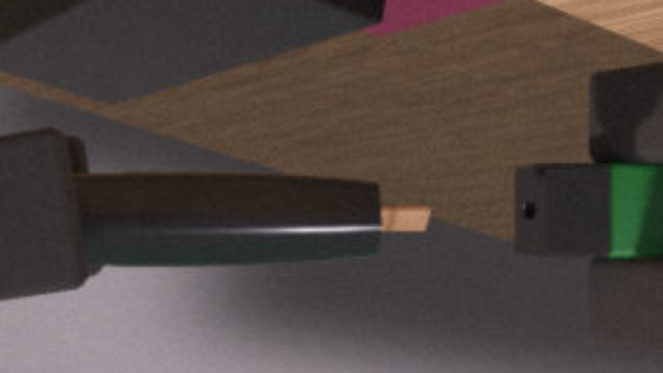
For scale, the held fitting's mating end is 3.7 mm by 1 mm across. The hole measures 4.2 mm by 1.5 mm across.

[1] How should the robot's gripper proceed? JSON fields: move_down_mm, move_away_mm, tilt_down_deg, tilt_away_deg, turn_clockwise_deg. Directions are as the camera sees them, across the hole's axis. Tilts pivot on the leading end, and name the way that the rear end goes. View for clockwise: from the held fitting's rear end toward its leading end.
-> {"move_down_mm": -0.8, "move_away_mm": 3.6, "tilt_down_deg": 0, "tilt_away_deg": 0, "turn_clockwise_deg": 31}
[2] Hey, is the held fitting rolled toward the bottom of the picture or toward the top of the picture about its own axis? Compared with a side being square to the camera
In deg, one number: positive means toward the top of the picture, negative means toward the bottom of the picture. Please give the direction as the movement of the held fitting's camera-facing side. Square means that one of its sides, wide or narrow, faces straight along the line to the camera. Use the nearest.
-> 30.4
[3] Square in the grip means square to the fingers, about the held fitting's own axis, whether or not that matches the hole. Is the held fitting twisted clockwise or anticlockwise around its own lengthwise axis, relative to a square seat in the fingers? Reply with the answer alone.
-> anticlockwise
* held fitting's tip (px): (426, 218)
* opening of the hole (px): (529, 210)
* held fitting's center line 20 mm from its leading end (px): (209, 219)
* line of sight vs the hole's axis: 76.1 degrees
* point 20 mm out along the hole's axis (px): (314, 210)
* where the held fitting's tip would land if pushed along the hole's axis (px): (539, 218)
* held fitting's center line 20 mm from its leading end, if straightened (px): (209, 218)
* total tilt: 0.3 degrees
